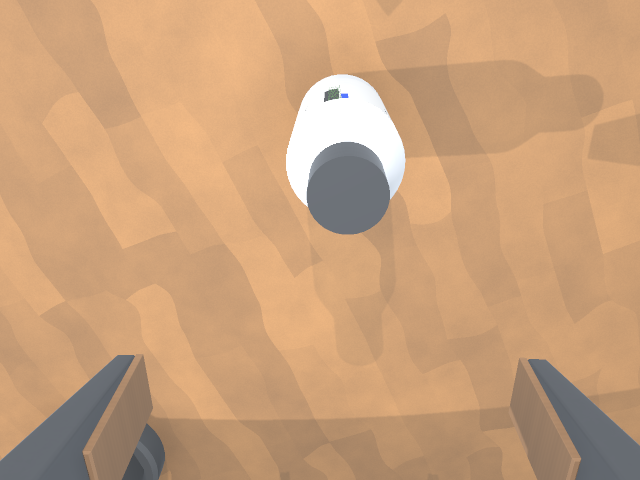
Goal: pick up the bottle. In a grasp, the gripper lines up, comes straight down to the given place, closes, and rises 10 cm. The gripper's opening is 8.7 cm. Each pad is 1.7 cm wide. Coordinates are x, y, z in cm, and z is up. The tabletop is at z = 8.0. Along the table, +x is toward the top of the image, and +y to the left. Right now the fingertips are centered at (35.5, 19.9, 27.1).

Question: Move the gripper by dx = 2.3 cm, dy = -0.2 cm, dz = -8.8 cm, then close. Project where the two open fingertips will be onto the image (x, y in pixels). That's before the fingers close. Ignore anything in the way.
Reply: (219, 175) and (452, 176)

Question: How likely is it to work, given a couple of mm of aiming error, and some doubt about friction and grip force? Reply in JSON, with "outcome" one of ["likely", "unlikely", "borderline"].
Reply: {"outcome": "likely"}

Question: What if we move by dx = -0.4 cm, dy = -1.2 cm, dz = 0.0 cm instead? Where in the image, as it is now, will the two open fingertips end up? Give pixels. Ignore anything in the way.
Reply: (199, 395) and (559, 399)

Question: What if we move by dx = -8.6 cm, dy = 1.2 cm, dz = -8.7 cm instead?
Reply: (209, 402) and (397, 404)

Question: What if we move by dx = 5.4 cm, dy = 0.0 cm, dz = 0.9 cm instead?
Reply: (90, 179) and (577, 180)

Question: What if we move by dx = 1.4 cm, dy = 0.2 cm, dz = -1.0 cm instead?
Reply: (147, 308) and (502, 311)
